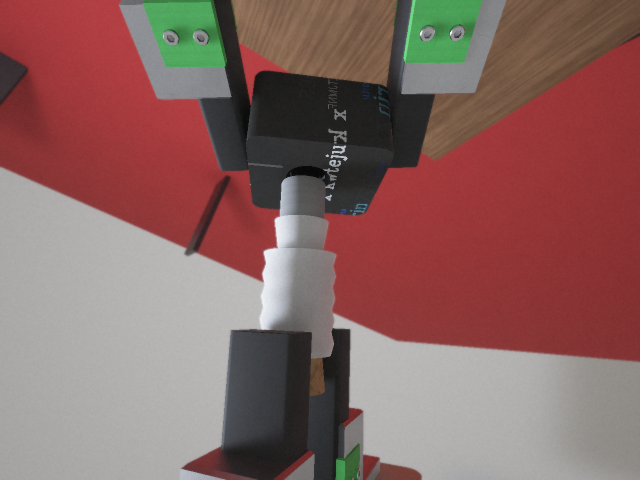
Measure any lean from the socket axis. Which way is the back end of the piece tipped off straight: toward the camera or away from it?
The back end is tipped away from the camera.
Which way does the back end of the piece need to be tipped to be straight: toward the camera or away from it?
The back end needs to be tipped toward the camera.
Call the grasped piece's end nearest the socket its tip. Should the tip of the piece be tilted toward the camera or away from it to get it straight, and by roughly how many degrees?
Away from the camera, 12°
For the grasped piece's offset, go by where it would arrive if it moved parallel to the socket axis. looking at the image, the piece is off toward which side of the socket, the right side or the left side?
the left side
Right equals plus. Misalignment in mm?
-1 mm
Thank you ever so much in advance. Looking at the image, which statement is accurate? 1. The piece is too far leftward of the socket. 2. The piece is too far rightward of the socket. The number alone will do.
1
